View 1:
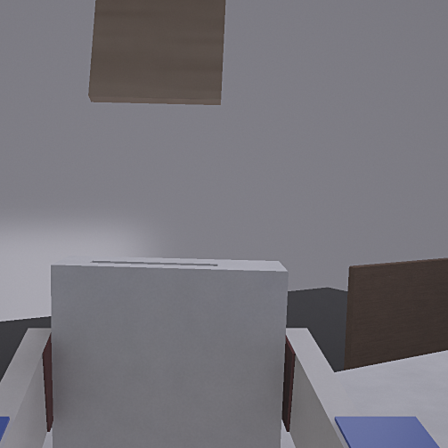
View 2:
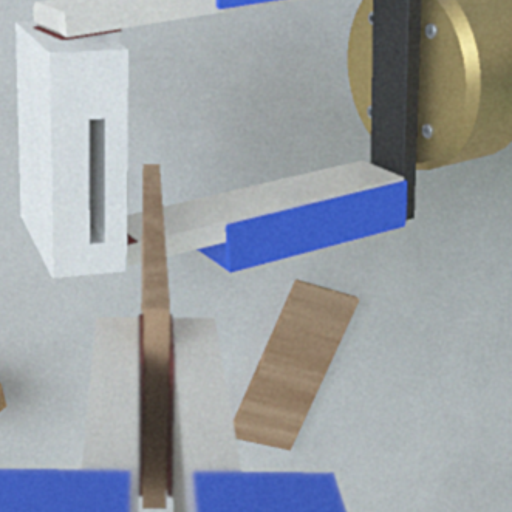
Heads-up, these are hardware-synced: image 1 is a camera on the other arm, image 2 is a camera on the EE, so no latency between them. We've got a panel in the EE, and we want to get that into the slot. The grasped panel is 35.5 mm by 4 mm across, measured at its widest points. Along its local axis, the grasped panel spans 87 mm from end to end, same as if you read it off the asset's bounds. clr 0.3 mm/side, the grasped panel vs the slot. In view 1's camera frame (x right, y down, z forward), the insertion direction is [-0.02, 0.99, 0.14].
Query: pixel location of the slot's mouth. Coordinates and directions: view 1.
(153, 263)
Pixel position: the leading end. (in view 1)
(154, 100)
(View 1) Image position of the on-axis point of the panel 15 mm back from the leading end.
(157, 48)
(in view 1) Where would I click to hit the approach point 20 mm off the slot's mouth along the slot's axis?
(154, 192)
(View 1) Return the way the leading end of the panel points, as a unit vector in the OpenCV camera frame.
[-0.06, 0.99, -0.13]
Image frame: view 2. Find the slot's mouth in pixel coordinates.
(97, 182)
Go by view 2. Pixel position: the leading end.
(150, 236)
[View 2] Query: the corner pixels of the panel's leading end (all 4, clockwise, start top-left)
(142, 163), (159, 164), (157, 304), (141, 304)
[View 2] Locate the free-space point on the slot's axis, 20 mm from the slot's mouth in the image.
(114, 204)
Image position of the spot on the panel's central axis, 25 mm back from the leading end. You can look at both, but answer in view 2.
(151, 273)
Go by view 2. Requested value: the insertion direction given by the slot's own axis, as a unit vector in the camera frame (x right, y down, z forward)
[-0.25, -0.33, 0.91]
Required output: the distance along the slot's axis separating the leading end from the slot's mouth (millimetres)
44
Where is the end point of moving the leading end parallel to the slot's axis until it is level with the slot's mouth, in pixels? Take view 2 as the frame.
(106, 182)
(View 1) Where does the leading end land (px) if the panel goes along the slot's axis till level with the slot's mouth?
(152, 264)
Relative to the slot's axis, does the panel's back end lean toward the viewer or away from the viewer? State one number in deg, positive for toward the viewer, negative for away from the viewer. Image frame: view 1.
-15
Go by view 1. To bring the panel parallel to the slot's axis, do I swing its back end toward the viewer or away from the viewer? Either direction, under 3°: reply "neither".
Toward
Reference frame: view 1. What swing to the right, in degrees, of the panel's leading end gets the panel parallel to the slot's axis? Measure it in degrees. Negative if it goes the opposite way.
3
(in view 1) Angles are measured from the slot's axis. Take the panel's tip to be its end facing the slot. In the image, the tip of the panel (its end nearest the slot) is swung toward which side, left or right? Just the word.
left
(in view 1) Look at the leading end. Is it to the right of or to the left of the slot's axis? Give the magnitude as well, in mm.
0 mm
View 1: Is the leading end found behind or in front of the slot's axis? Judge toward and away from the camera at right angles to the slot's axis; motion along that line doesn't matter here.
In front
